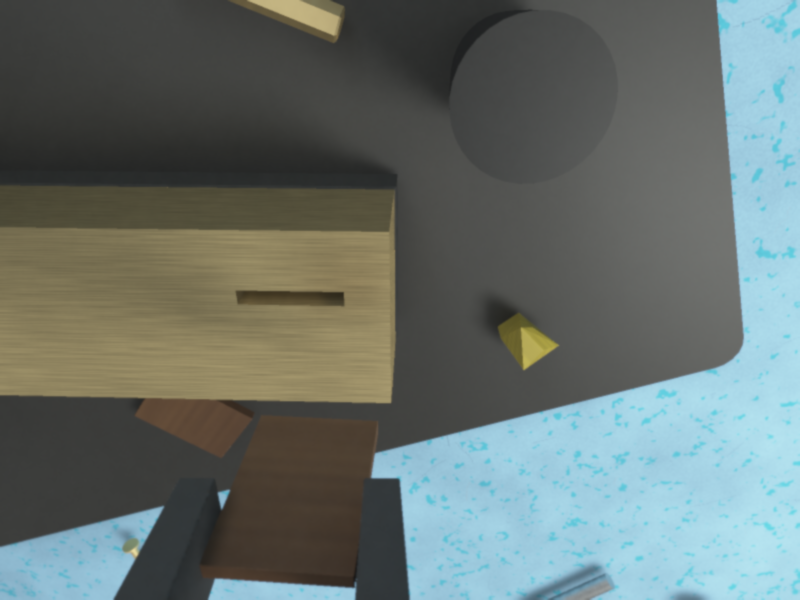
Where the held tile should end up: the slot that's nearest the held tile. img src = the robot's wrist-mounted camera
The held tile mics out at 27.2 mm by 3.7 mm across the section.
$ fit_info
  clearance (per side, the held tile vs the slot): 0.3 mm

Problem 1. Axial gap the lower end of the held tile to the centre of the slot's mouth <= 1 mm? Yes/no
no
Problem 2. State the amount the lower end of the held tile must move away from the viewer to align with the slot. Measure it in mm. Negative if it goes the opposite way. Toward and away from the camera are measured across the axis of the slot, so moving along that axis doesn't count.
-14.6
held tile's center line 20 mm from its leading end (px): (300, 492)
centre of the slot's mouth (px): (290, 298)
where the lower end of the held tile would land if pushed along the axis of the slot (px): (334, 358)
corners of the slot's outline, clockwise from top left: (235, 290), (343, 292), (344, 306), (237, 304)
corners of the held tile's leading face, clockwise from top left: (261, 414), (377, 420), (378, 432), (263, 426)
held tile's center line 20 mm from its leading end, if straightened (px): (304, 492)
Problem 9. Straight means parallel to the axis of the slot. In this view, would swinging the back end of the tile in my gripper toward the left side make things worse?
Yes
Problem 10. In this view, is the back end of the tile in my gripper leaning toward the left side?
Yes
